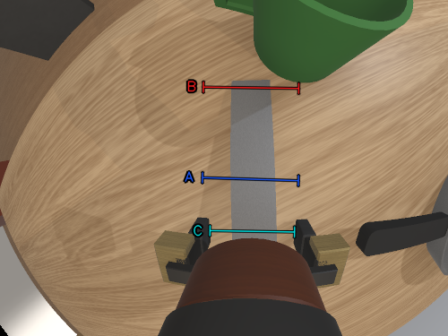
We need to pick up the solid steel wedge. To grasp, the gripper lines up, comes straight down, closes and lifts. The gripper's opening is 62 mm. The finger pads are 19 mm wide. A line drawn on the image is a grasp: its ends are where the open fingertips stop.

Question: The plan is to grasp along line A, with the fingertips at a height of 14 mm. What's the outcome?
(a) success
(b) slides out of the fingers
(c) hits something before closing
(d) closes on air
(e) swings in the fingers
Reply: a
